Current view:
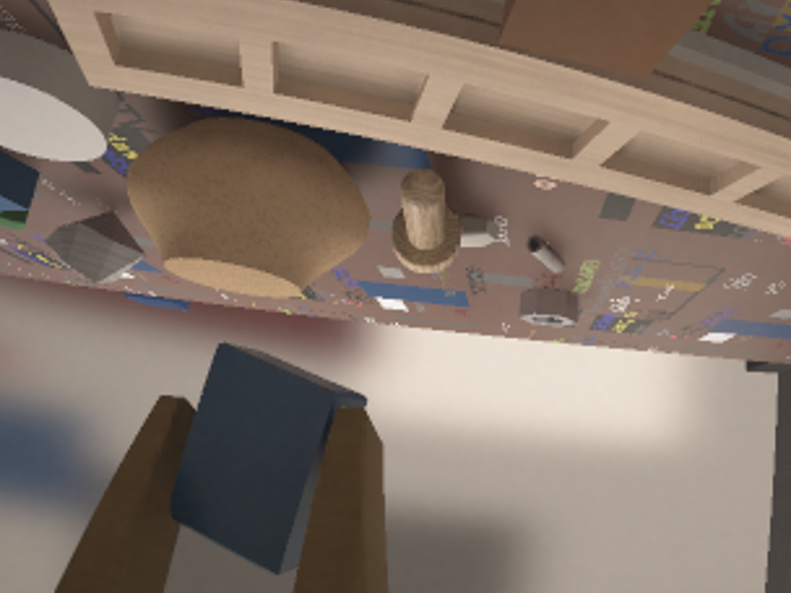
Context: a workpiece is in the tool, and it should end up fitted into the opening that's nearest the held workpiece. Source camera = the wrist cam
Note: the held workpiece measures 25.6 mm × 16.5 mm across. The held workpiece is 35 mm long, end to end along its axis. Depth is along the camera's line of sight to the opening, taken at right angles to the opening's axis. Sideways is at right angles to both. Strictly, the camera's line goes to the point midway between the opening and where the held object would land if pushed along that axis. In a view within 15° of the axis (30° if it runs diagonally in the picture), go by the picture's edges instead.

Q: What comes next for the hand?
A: Tilt the workpiece's back end 12° to the right and 9° nearer to the camera, pivoting on its leading end. Turn it 24° clockwise, as seen from its back end. Move the workpiece 5.0 mm nearer to the camera. Then push it straight in.
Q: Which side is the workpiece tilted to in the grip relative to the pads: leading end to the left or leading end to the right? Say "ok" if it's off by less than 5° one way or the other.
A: right
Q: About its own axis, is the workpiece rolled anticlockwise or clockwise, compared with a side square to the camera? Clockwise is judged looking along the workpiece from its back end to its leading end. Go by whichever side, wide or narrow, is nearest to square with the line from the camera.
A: anticlockwise
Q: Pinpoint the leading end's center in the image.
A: [295, 369]
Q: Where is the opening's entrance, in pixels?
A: [346, 83]
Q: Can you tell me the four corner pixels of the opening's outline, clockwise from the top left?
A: [272, 41], [429, 74], [410, 122], [273, 93]
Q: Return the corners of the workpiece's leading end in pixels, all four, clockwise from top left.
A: [224, 342], [262, 351], [364, 395], [334, 390]
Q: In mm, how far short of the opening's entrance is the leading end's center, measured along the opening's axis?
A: 56.1 mm
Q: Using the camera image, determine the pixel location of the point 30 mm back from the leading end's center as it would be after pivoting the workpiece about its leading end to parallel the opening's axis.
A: [278, 531]
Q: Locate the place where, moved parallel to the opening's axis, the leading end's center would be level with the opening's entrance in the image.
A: [348, 95]
